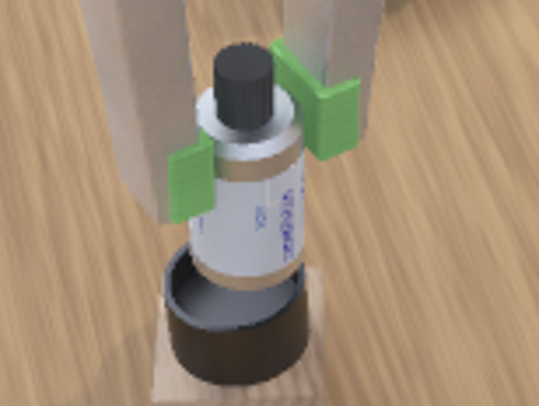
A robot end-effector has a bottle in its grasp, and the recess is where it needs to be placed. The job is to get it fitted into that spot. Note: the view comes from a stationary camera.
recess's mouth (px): (233, 278)
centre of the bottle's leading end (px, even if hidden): (248, 255)
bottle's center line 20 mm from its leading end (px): (246, 181)
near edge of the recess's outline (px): (239, 326)
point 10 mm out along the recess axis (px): (229, 242)
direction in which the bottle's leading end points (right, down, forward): [-0.02, 0.79, 0.61]
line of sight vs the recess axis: 44 degrees
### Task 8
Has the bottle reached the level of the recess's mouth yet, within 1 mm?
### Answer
no
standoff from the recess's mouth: 9 mm
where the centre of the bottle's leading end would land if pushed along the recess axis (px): (251, 287)
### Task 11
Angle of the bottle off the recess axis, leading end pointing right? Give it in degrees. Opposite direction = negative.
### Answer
-4
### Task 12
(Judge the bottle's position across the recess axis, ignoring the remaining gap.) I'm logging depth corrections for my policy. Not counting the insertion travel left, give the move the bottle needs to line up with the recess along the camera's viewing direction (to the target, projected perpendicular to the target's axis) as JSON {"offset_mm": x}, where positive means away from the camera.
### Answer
{"offset_mm": 3}
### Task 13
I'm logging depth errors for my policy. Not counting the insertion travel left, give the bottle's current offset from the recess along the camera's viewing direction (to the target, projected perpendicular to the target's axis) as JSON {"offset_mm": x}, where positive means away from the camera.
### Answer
{"offset_mm": -3}
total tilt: 4 degrees
